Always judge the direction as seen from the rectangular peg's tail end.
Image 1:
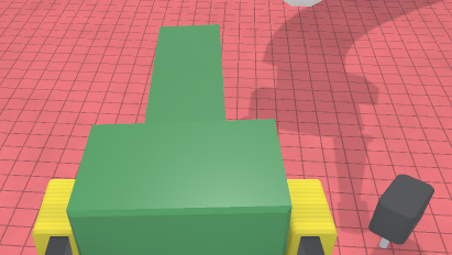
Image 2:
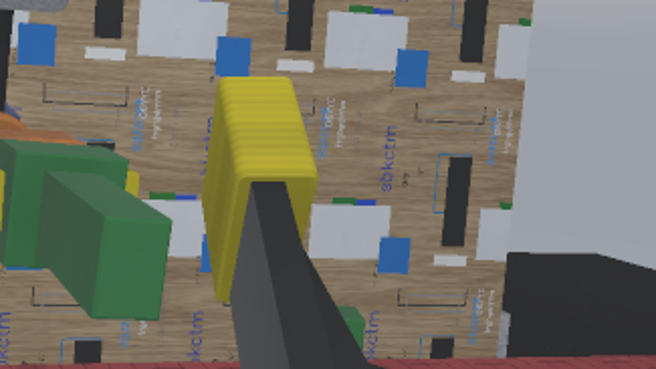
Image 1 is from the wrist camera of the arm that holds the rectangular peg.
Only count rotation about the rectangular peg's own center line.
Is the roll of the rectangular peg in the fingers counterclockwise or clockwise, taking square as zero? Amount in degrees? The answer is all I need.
3 degrees counterclockwise
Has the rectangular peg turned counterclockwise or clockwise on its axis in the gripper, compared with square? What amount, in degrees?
3 degrees counterclockwise
